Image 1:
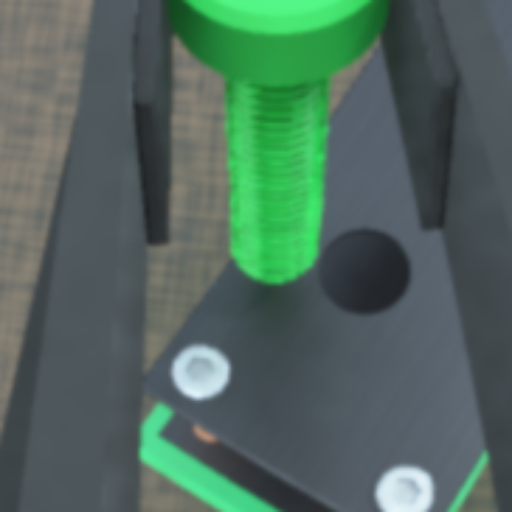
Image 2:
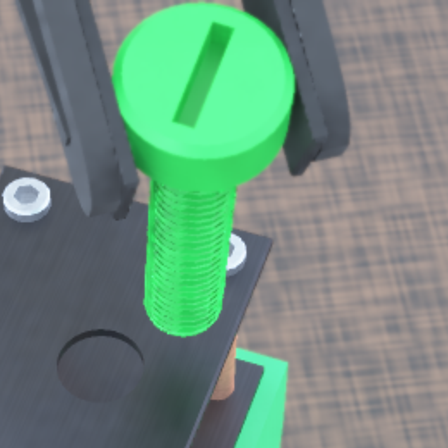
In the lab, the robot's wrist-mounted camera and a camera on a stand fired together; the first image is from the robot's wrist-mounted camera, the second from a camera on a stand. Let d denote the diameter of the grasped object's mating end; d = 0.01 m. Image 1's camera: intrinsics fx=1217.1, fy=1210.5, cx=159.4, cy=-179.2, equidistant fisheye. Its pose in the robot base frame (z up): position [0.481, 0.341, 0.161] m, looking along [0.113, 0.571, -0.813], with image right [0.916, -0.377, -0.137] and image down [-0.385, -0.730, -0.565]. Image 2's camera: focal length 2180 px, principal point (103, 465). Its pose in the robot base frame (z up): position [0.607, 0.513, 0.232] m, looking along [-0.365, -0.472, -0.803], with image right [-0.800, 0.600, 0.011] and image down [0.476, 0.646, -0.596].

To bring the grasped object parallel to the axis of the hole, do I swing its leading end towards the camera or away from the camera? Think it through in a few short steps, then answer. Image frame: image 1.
If it were straight, the grasped object would be seen about 20° from end-on
It's seen about 28° from end-on
Its rear end leans 28 - 20 = 8° away from the camera, so its leading end points towards the camera
Answer: away

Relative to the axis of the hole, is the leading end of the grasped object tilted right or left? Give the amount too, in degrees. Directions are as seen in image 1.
right, 1 degree

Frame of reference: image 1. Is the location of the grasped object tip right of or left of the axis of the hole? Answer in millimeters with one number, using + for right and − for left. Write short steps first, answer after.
Leading end at (275, 246), hole at (364, 271)
Gap along the axis ≈ 10.1 mm
Pushed straight in, it lands at (274, 273)
Its miss has a component of 89.4 px left
Scale that way ≈ 8.21 px/mm
Offset = 89.4 / 8.21 = 10.9 mm
Answer: -10.9
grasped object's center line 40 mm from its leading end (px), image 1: (277, 32)
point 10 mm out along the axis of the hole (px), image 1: (371, 244)
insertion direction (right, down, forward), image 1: [0.08, 0.64, 0.77]
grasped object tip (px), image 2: (182, 303)
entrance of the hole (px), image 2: (100, 365)
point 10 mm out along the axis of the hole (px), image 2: (98, 321)
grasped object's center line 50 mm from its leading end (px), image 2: (202, 89)
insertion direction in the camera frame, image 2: [0.03, 0.51, 0.86]
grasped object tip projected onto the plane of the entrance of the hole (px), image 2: (182, 347)

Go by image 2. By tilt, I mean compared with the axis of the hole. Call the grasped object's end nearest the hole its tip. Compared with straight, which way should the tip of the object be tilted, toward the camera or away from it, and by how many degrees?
Toward the camera, 8°

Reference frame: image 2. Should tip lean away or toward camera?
toward

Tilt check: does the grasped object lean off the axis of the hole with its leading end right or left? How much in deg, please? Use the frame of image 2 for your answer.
left, 2 degrees
